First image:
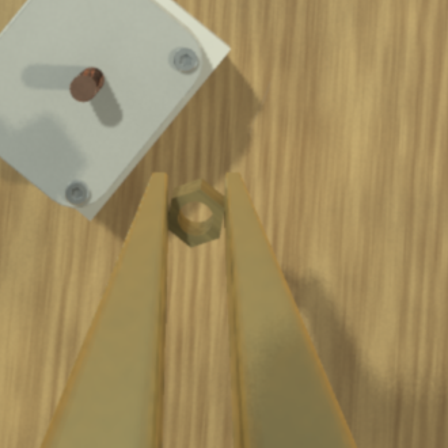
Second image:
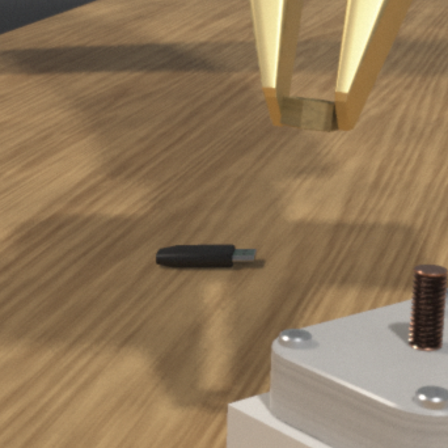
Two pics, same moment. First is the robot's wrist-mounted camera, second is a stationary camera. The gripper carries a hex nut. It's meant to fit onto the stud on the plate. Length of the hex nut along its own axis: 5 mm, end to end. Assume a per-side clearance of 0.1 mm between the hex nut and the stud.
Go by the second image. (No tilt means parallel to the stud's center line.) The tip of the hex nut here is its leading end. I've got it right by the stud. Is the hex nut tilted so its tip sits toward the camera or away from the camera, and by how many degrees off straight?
Tip toward the camera, 5.6°

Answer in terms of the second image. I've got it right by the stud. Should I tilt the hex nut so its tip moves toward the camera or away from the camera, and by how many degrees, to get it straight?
Tip away from the camera, 5.6°

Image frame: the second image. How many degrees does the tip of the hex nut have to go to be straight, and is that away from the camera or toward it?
5.6°, away from the camera

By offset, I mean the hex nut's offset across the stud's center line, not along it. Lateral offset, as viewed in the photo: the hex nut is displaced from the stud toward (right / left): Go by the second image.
Left

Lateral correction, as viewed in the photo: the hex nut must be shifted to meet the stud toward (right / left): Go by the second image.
Right

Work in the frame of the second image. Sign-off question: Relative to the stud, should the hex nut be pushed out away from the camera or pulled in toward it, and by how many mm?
In toward the camera, 20.7 mm

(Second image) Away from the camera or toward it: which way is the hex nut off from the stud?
away

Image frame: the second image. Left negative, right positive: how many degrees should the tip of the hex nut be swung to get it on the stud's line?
4.5°

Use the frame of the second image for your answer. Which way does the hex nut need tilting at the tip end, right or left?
Right
